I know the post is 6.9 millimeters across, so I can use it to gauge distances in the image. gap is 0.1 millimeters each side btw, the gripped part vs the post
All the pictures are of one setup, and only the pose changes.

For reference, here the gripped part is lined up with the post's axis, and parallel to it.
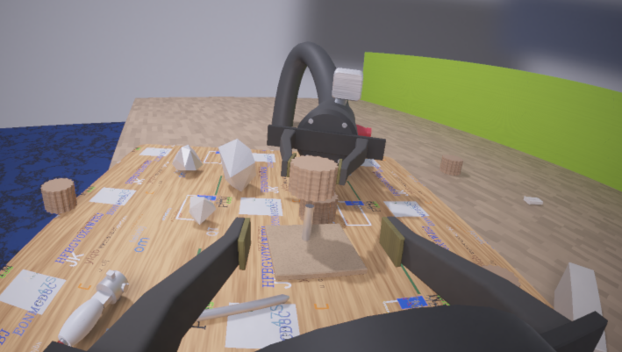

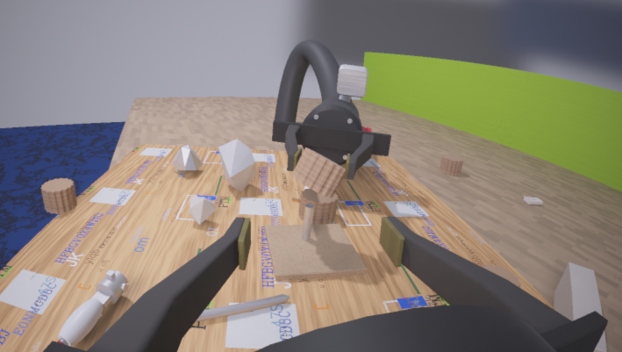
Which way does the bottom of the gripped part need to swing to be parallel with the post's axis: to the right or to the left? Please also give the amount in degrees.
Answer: right, 23°

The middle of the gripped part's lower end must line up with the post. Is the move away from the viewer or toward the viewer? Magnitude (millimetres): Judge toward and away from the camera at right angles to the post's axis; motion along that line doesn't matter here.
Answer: away, 2 mm

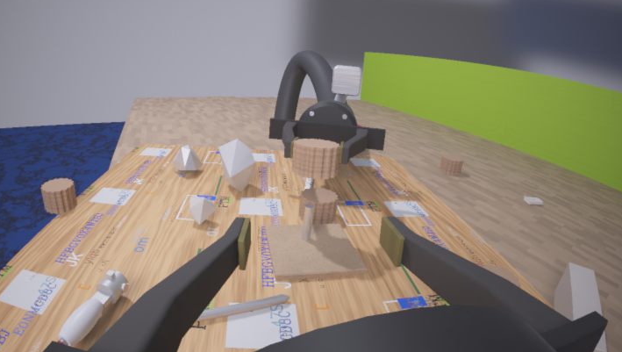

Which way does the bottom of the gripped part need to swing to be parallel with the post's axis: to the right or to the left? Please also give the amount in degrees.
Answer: left, 1°

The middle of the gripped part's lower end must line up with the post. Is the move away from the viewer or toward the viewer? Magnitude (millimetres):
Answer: toward, 8 mm

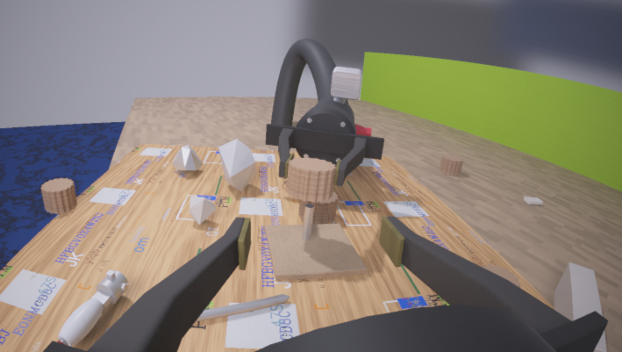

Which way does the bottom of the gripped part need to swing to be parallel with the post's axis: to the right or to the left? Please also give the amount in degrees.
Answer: 0°

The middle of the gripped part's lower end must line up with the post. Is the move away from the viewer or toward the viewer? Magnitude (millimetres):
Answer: 0 mm

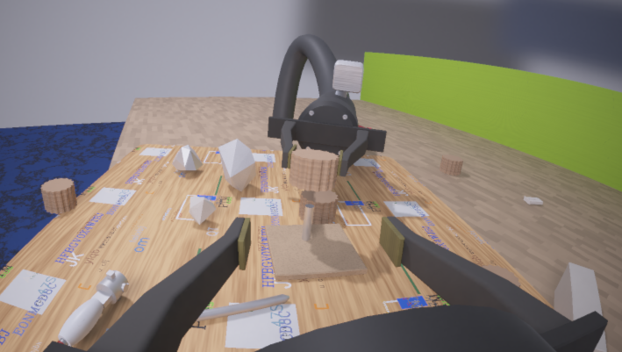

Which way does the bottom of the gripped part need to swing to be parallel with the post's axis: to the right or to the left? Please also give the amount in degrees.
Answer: 0°

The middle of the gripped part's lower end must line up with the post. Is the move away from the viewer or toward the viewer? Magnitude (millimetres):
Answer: toward, 1 mm

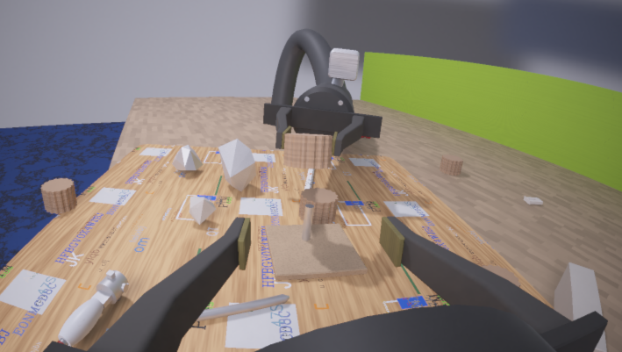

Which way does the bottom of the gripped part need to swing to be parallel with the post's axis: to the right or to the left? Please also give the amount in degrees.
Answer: left, 3°

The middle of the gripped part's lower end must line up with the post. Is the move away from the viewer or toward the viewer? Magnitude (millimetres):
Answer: toward, 1 mm

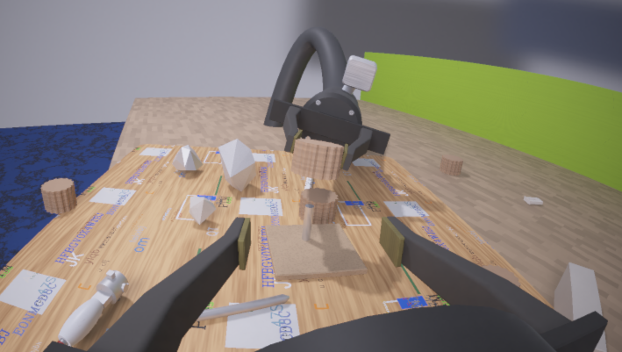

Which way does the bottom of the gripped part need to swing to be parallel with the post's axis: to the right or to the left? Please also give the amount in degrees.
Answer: right, 3°

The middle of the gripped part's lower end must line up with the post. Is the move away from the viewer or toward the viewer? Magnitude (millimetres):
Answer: away, 6 mm
